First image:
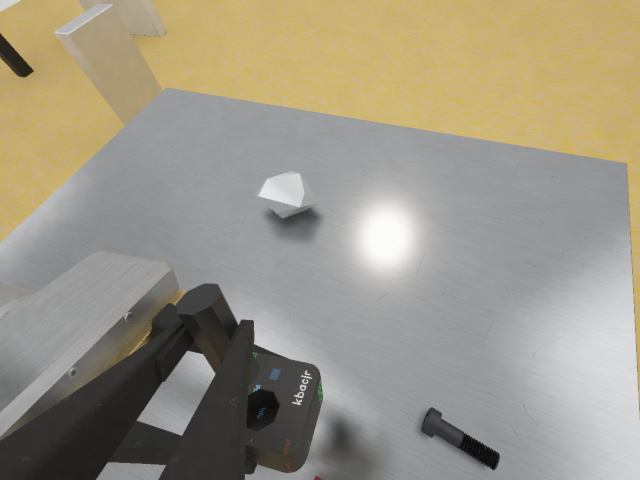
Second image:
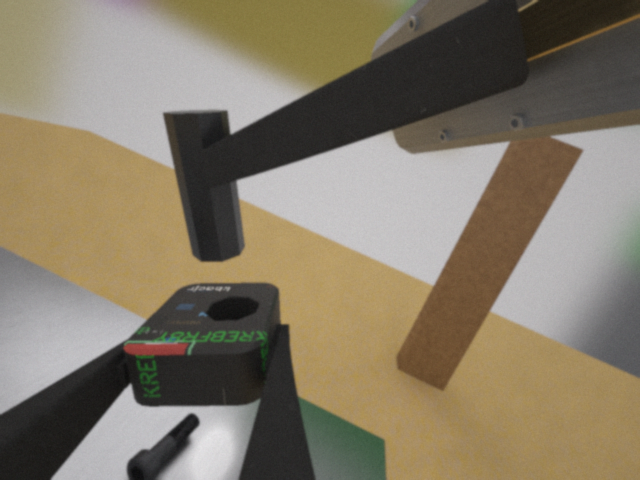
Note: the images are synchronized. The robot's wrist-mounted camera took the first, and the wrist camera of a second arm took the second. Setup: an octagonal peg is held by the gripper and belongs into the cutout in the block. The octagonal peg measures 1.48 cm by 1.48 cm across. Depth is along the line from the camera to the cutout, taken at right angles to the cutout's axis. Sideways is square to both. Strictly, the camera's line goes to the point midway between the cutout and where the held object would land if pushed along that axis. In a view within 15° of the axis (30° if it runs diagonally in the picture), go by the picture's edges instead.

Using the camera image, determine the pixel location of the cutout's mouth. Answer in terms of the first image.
(258, 408)
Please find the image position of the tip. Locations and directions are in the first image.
(241, 373)
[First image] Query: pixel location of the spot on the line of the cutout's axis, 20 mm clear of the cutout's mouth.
(249, 381)
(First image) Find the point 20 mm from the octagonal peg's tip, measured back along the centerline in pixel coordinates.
(222, 340)
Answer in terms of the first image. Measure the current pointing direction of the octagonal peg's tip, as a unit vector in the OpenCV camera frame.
[0.23, 0.83, 0.50]
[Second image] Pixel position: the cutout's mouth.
(233, 307)
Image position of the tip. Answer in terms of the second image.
(219, 250)
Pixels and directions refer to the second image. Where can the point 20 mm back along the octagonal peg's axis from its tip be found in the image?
(209, 189)
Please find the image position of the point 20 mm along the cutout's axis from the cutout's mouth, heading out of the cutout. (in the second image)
(227, 252)
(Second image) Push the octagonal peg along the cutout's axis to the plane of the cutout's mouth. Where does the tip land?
(225, 312)
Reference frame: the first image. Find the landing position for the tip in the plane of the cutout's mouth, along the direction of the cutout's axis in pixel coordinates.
(251, 403)
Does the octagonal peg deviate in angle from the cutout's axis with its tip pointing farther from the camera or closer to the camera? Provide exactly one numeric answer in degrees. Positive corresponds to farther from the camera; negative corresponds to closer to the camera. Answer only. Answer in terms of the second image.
9
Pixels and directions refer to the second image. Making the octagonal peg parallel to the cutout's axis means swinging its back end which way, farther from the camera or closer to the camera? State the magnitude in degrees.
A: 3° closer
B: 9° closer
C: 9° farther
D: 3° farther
C
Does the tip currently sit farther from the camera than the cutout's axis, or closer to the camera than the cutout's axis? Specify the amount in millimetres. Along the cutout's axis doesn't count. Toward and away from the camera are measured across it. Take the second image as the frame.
3.2 mm closer
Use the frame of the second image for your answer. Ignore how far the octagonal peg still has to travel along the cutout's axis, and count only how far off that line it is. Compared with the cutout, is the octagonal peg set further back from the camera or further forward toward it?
Further forward
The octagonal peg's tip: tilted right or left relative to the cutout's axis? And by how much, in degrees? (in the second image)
3° right
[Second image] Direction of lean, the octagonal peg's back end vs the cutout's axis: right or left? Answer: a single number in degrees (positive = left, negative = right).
3
